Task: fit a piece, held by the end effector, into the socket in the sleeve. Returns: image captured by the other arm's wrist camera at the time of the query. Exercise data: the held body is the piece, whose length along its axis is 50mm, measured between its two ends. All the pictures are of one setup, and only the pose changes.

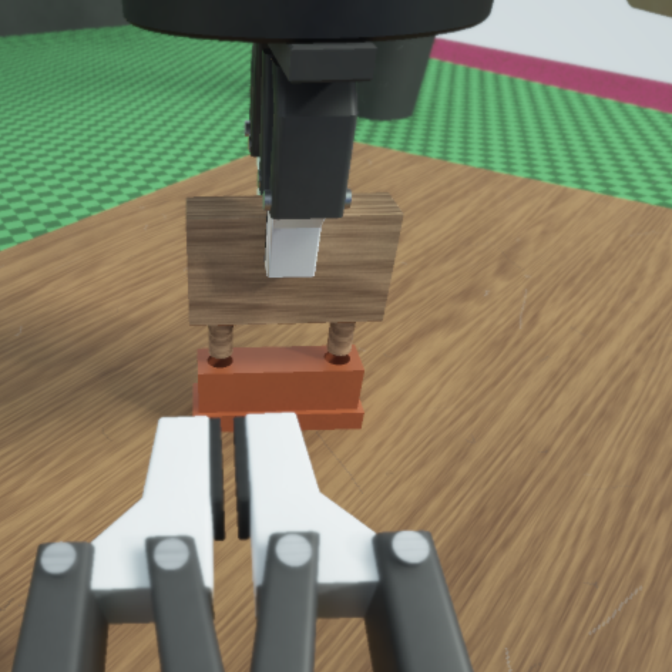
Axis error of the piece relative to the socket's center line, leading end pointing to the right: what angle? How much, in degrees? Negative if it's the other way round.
0.0
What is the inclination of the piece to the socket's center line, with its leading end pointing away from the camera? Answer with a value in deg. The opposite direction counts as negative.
0.0
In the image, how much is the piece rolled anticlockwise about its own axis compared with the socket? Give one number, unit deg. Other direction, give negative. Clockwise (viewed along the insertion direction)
0.0
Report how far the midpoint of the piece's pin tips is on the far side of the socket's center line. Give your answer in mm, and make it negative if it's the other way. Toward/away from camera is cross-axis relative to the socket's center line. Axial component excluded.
0
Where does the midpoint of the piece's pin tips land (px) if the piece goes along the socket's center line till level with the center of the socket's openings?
[278, 359]
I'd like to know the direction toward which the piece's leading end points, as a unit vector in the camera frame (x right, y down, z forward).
[0.02, 0.77, 0.64]

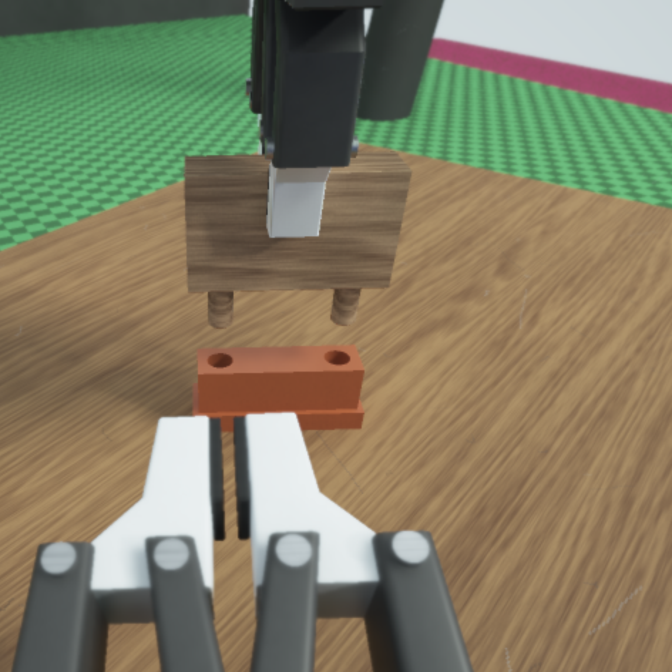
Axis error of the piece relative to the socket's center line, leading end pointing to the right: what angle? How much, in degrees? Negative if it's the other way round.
0.0
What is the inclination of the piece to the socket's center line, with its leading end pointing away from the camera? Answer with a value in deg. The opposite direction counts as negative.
0.0
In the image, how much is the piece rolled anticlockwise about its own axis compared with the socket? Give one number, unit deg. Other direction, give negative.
0.0
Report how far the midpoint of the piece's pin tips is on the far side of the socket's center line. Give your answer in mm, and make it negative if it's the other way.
0
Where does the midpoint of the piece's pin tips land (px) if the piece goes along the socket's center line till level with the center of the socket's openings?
[278, 359]
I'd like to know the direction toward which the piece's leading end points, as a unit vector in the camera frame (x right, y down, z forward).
[0.02, 0.77, 0.64]

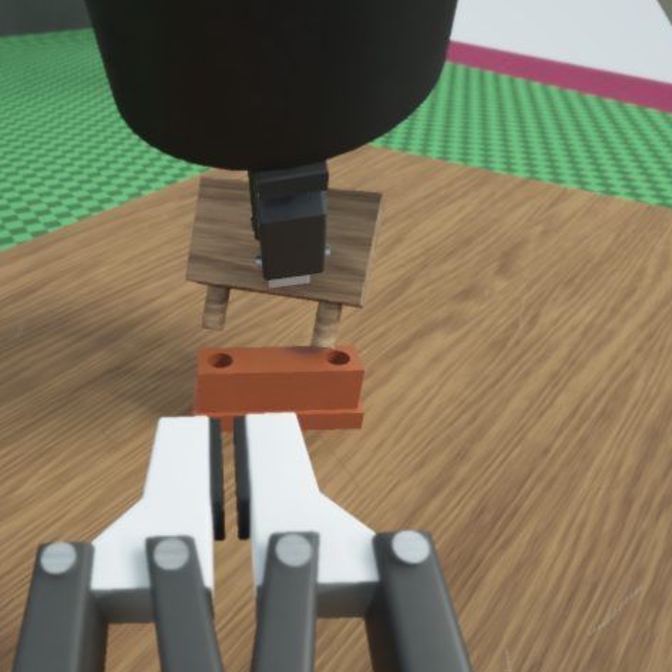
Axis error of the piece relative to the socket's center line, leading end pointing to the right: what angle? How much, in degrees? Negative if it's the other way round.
-6.4
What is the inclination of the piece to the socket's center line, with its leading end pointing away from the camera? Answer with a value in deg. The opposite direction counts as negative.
-31.3
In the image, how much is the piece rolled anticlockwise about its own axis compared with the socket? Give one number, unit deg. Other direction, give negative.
-23.0
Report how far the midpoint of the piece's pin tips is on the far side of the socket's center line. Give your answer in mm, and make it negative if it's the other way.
9
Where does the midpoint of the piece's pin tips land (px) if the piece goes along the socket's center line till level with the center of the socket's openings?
[265, 344]
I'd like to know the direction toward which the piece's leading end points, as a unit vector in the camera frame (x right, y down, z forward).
[-0.16, 0.97, 0.17]

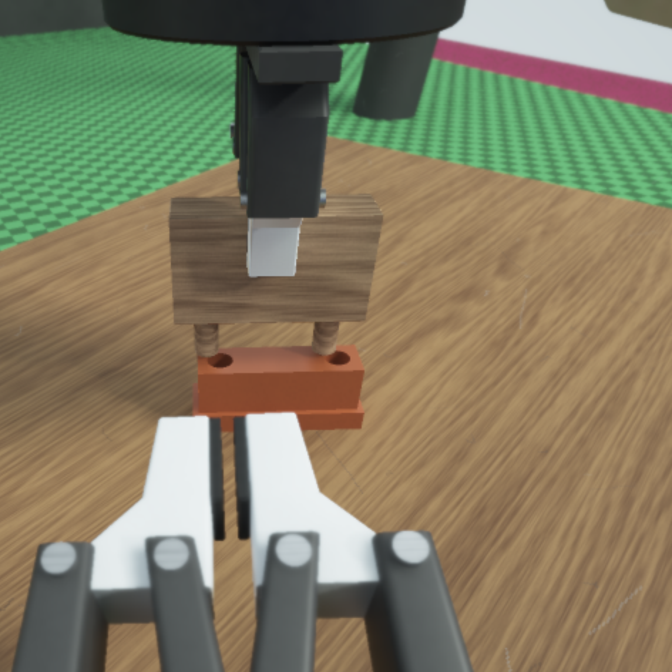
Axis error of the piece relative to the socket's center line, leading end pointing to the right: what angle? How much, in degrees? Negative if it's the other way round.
0.2
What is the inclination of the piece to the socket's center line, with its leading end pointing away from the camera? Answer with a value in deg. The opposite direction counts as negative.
-0.4
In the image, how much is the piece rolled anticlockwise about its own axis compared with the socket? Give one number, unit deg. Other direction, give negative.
-0.9
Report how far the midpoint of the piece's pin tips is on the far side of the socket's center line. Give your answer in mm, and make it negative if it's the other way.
2
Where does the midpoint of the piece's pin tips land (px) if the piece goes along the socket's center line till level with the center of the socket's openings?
[264, 355]
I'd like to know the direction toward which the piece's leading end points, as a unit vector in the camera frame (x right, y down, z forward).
[0.02, 0.77, 0.64]

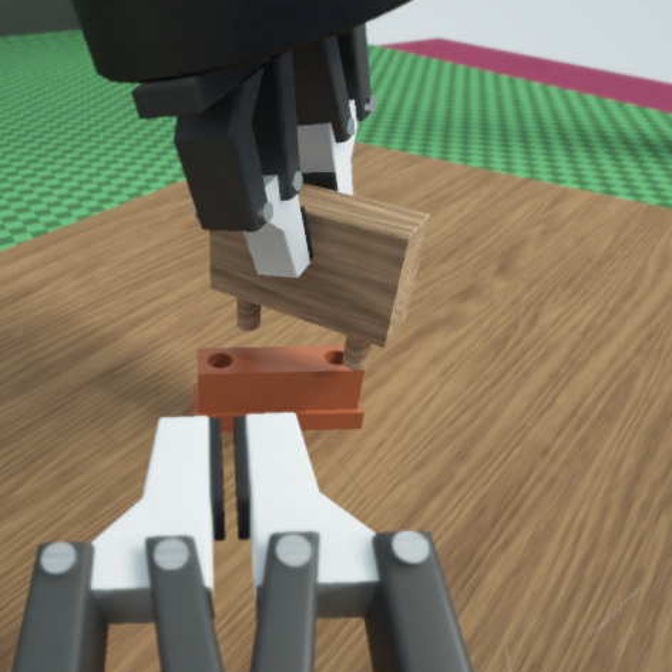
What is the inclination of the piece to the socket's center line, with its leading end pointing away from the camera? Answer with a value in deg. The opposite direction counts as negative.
4.2
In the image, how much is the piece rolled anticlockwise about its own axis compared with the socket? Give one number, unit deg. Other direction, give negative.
-35.3
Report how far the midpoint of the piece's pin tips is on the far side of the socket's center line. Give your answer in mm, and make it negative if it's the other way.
2
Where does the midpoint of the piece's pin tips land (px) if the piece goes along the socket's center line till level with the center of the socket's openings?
[298, 357]
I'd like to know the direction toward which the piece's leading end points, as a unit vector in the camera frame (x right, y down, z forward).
[0.03, 0.72, 0.70]

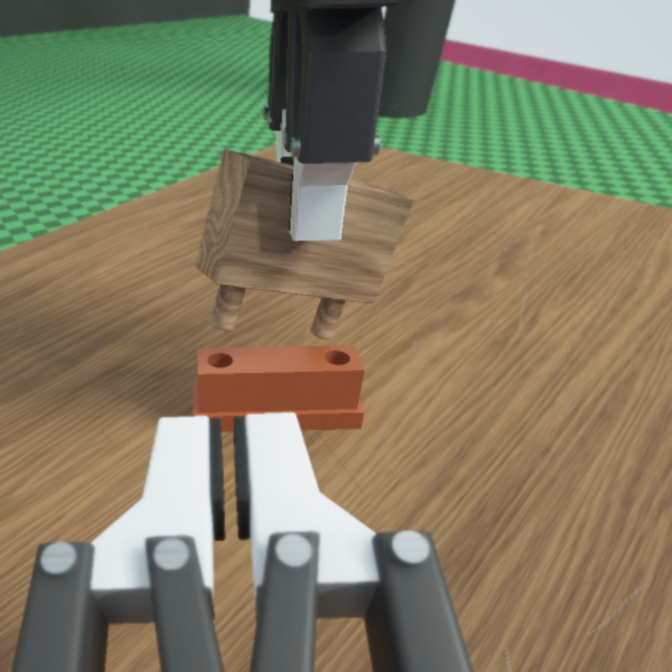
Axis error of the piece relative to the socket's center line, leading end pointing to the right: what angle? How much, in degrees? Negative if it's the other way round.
-13.1
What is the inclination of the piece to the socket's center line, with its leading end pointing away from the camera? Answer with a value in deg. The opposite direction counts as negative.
-14.5
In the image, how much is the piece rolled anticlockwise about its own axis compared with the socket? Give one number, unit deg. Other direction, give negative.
22.1
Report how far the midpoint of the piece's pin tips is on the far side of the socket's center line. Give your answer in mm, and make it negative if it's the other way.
2
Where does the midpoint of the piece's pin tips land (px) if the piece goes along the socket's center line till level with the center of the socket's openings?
[271, 355]
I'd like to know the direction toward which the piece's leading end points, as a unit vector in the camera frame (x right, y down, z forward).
[-0.24, 0.86, 0.45]

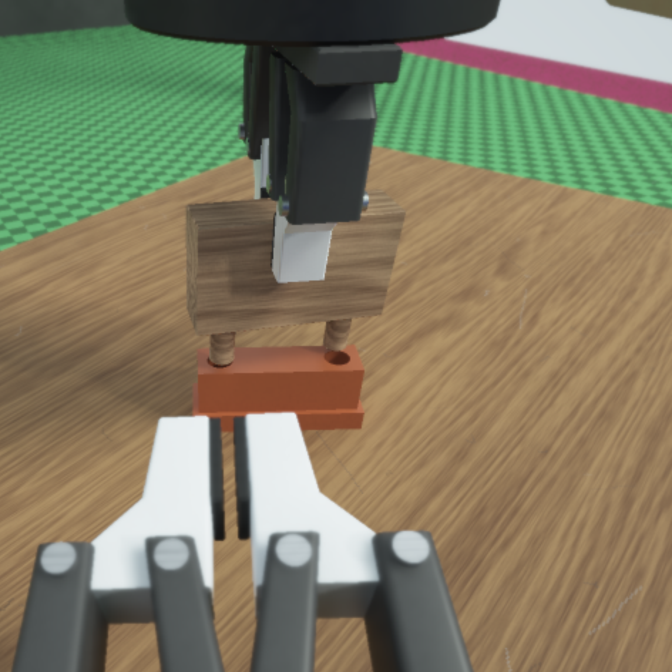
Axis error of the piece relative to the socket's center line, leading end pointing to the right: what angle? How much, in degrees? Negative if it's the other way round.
-1.7
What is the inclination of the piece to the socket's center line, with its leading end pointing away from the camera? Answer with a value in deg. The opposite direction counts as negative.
1.7
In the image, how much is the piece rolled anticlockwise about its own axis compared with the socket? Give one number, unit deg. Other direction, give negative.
11.2
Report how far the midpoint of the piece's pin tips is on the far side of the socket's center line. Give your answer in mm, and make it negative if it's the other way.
0
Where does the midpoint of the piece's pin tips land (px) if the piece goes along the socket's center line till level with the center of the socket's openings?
[278, 358]
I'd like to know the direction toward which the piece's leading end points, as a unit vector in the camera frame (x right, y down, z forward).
[-0.01, 0.75, 0.67]

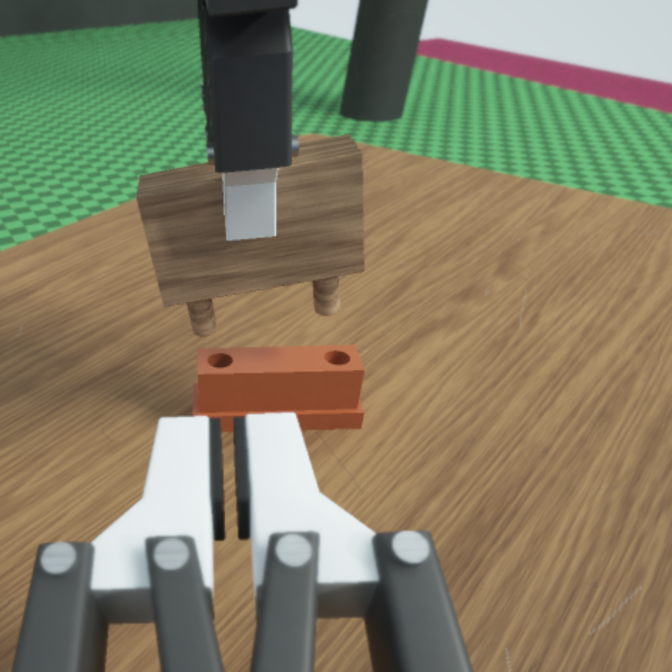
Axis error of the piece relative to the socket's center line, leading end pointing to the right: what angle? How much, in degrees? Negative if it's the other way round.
9.5
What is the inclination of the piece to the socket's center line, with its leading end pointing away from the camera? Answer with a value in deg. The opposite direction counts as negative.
1.5
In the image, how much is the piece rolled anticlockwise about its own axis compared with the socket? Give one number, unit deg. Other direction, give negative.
0.0
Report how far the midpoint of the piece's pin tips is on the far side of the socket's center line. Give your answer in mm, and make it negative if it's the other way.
-1
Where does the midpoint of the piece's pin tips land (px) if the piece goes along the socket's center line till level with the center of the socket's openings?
[263, 359]
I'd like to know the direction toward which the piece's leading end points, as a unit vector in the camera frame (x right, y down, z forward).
[0.18, 0.75, 0.63]
